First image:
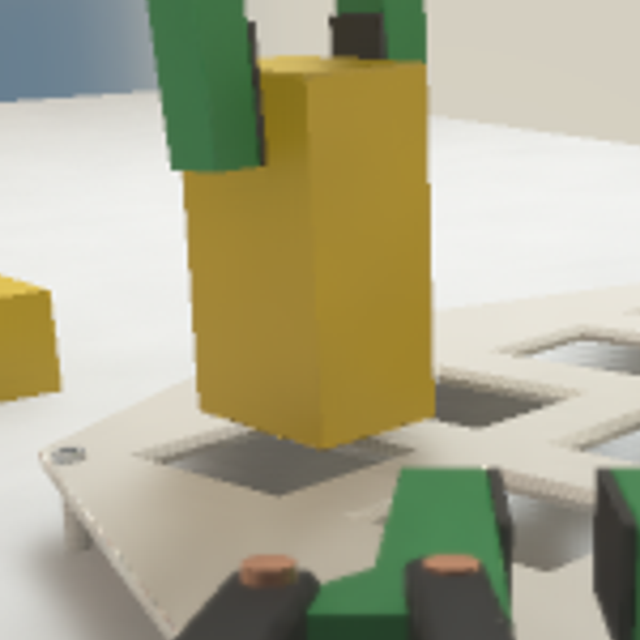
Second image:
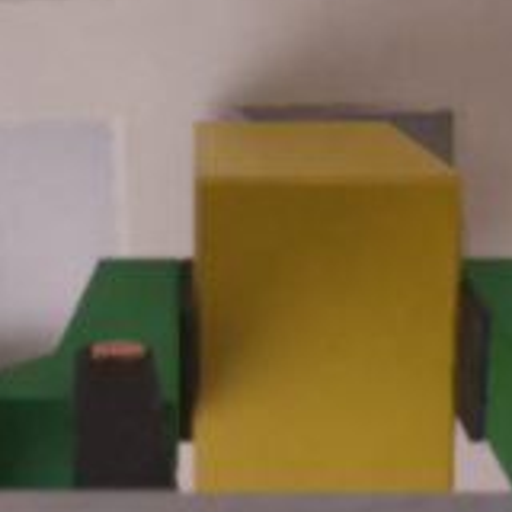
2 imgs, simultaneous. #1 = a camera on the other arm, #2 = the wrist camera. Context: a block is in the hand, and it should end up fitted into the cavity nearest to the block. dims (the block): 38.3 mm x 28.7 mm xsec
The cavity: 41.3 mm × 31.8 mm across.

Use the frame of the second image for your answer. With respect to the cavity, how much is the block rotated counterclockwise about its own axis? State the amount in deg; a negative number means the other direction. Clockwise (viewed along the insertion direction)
-2
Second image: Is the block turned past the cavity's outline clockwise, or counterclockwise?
clockwise
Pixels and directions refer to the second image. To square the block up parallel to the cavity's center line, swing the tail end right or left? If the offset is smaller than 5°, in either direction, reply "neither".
neither
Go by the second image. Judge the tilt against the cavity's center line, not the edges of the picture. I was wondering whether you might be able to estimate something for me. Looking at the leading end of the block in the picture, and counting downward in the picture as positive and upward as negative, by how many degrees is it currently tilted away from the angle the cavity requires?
+2°
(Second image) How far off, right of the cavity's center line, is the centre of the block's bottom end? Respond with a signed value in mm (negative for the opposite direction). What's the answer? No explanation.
-10.5
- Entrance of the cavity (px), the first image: (271, 452)
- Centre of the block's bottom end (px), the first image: (315, 416)
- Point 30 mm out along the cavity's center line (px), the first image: (259, 300)
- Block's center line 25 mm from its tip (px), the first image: (309, 291)
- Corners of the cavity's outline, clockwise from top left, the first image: (142, 453), (265, 418), (404, 450), (279, 492)
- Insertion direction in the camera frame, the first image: [0.05, 0.96, 0.29]
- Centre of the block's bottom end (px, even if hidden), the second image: (288, 247)
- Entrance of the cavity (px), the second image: (353, 248)
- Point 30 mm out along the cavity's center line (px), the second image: (376, 292)
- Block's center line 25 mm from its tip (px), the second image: (299, 278)
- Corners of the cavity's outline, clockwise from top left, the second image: (247, 119), (455, 111), (455, 372), (255, 379)
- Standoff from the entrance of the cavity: 5.2 mm
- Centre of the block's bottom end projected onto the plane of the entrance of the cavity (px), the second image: (286, 240)
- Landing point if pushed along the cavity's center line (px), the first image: (317, 441)
